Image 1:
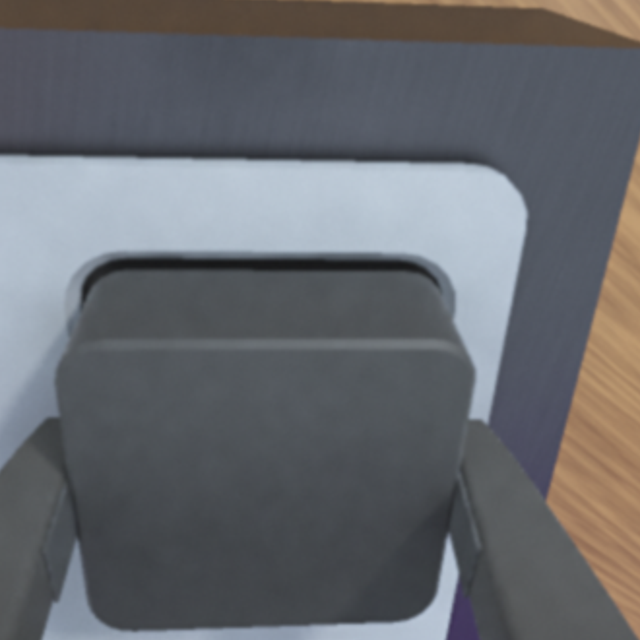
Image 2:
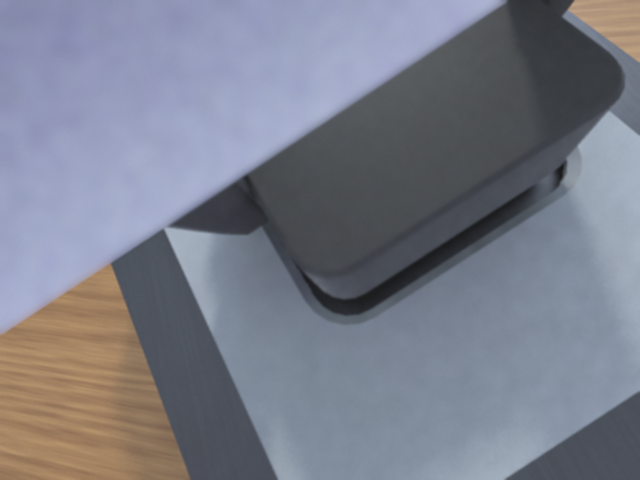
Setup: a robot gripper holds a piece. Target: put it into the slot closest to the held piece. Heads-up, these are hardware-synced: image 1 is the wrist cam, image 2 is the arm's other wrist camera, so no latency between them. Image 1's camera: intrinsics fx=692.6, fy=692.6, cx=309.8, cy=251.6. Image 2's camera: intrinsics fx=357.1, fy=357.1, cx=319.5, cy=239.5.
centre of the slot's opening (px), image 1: (262, 413)
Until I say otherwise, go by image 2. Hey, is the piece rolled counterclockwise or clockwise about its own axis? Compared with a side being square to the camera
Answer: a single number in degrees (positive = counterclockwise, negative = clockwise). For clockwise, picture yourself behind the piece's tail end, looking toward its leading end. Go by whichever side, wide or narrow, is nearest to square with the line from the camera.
30.6
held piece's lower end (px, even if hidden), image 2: (376, 135)
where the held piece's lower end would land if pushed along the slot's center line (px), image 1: (266, 408)
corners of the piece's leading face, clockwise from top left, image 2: (221, 119), (406, 2), (572, 155), (337, 306)
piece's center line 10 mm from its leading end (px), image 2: (374, 107)
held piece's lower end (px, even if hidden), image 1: (266, 412)
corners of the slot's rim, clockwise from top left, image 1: (70, 261), (451, 263), (411, 531), (105, 538)
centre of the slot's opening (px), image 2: (376, 143)
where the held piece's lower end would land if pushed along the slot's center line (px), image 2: (376, 138)
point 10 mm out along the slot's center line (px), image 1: (263, 450)
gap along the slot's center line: 1.2 mm
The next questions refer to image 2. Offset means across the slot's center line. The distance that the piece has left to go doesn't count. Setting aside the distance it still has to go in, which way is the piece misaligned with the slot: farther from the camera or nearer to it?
Farther
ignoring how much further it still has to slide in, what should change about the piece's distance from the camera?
make it closer
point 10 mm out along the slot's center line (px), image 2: (375, 116)
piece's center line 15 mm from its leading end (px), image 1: (267, 471)
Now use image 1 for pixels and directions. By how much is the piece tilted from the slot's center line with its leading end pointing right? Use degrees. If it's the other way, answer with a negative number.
0.0
